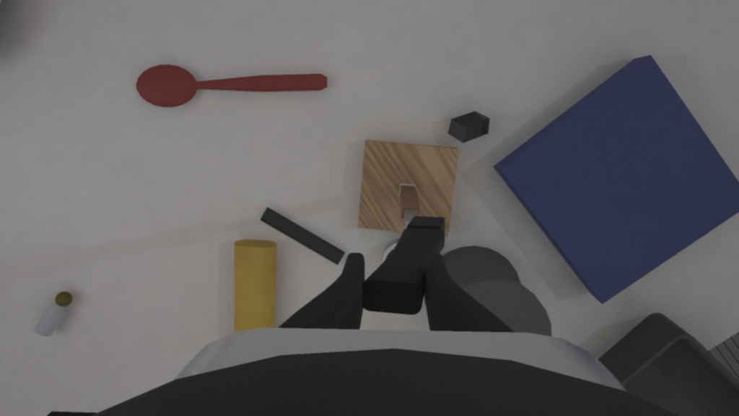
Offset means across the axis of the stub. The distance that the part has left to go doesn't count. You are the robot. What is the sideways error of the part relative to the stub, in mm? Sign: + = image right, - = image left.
+7 mm
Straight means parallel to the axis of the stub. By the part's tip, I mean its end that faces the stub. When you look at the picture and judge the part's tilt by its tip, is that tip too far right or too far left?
The tip is too far right.
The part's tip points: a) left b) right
b
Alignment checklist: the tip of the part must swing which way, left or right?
left
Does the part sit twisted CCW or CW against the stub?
It sits twisted 5° CCW.
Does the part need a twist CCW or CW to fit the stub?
It needs a 5° twist CW.
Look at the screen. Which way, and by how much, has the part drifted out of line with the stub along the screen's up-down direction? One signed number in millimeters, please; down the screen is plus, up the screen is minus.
-2 mm
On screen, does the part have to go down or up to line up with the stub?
Down
